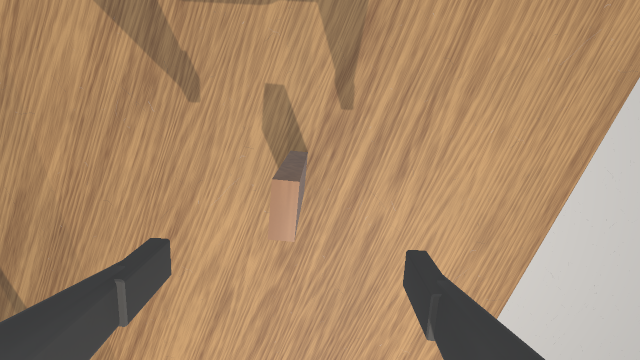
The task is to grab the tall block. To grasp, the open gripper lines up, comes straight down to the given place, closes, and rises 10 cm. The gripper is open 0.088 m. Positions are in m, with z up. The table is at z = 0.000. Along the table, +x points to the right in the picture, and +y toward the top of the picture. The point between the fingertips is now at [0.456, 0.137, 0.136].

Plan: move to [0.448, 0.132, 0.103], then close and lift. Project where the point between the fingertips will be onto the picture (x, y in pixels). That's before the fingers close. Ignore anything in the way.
[277, 241]

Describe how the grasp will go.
The fingers miss it, and close on air.

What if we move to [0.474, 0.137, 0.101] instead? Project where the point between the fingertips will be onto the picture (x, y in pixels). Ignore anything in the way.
[332, 230]

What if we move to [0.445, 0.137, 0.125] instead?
[261, 251]

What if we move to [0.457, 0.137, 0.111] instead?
[295, 238]

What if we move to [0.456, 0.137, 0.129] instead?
[289, 255]

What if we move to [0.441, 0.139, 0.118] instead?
[256, 240]

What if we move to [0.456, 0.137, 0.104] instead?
[294, 232]

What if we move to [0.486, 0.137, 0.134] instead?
[366, 261]

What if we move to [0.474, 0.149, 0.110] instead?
[331, 213]
